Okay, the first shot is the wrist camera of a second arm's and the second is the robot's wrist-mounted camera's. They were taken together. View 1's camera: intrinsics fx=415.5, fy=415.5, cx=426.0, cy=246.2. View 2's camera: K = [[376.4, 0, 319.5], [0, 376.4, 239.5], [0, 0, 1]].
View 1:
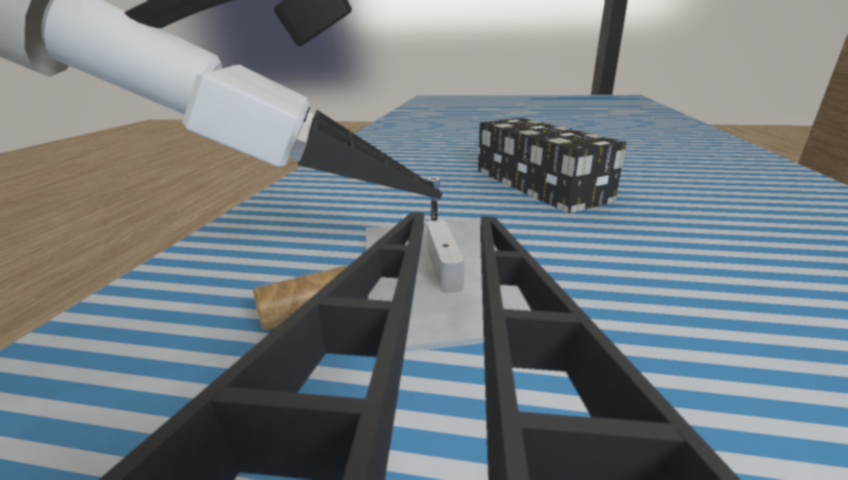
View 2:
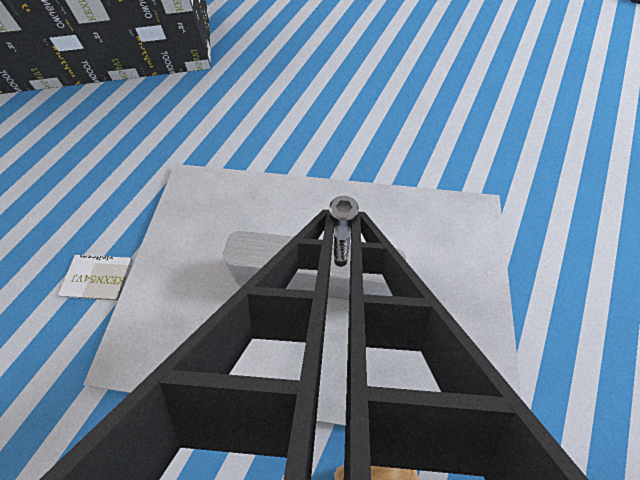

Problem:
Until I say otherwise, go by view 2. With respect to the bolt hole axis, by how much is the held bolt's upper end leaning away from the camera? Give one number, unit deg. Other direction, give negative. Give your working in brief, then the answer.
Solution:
If it were straight, the held bolt would be seen about 27° from end-on
It's seen about 27° from end-on
Its upper end leans 27 - 27 = 0°
Answer: 0
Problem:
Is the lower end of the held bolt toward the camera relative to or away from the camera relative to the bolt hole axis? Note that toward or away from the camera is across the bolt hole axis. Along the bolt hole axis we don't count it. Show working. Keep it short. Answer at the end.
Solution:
View 2: tip at (341, 254), bolt hole at (340, 260)
View 1: tip at (434, 219), bolt hole at (445, 245)
Let g be the gap along the axis, d the offset away from view 2's camera, and s the offset to the right in view 2
s ≈ 0.0 mm
In view 2 it looks 2.3 mm out along the axis: 0.44 g + 0.9 d = 2.3
In view 1 it looks 20.2 mm out along the axis: 0.9 g + 0.11 d - 0.43 s = 20.2
Solving: g = 23.5 mm, d = -9.0 mm
Answer: Toward
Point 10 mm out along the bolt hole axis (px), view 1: (445, 234)
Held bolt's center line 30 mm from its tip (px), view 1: (433, 183)
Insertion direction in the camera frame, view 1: [0.02, 0.89, 0.45]
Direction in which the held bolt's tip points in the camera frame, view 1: [0.02, 0.89, 0.45]
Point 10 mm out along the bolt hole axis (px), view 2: (341, 250)
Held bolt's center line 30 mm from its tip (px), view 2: (343, 212)
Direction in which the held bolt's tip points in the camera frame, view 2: [0.02, 0.48, 0.88]
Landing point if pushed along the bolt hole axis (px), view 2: (339, 278)
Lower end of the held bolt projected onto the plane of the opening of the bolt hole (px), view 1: (434, 246)
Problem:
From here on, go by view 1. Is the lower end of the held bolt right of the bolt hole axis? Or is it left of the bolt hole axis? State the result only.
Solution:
Left
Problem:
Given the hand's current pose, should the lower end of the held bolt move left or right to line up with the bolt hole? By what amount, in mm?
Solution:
Right, 8.7 mm
